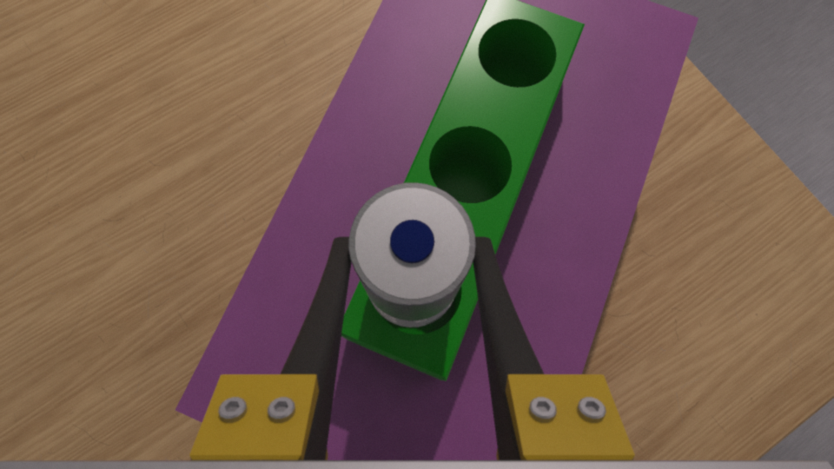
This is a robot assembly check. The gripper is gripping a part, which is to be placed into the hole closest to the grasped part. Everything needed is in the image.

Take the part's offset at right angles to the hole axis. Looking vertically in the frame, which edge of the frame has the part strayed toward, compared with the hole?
The top edge
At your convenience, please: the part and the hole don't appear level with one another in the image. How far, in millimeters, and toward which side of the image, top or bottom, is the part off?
Toward the top, 1.0 mm
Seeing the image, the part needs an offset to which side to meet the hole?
The right
